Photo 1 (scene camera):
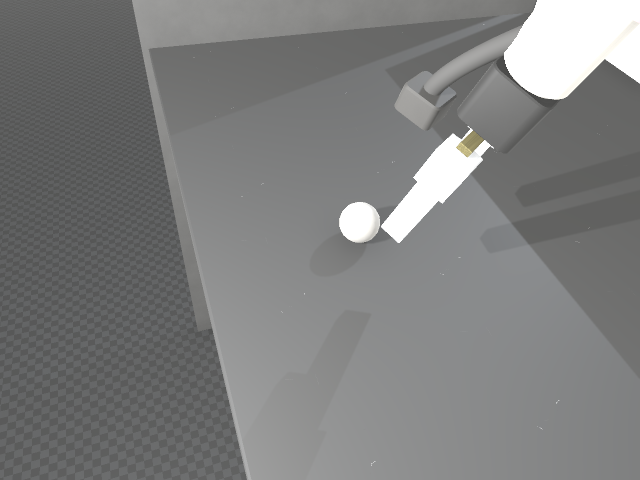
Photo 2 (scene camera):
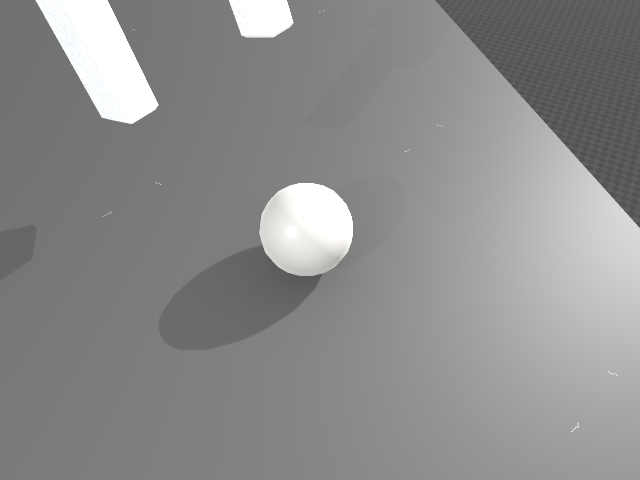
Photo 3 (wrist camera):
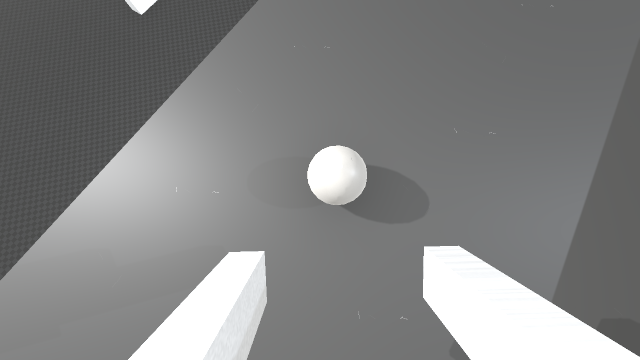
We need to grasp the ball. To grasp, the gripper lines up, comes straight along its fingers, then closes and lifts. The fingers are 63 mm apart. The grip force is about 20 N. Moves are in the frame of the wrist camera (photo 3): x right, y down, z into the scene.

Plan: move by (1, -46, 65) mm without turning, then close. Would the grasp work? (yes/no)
yes

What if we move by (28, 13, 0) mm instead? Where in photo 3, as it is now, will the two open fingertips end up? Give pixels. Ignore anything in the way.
(336, 307) and (491, 303)

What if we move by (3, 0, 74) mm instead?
(294, 232) and (380, 229)

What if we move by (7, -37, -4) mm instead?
(283, 183) and (446, 179)

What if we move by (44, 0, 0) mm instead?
(376, 275) and (530, 271)

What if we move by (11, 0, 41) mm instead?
(302, 245) and (409, 242)

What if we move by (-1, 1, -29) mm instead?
(236, 324) and (463, 317)

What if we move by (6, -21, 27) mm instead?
(290, 213) and (410, 210)
